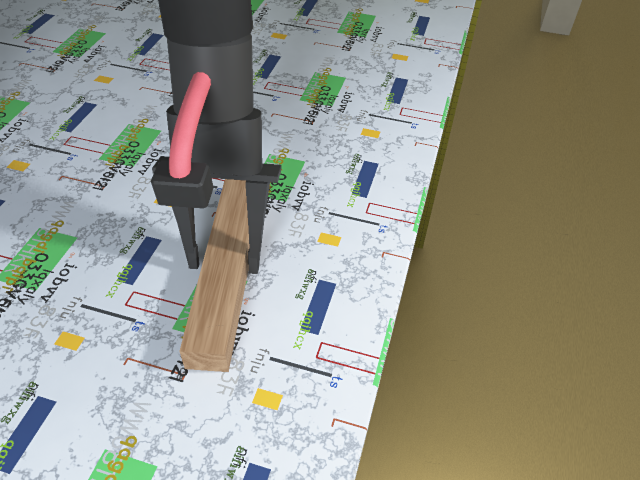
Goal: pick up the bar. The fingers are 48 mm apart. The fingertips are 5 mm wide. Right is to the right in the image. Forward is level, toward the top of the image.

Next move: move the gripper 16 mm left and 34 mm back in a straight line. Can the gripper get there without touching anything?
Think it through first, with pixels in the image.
Path of the gripper's tip: (223, 269) to (202, 298)
Height above the table: 8 mm to 8 mm
After 7 mm, a finger hits the bar at (244, 278).
Answer: No
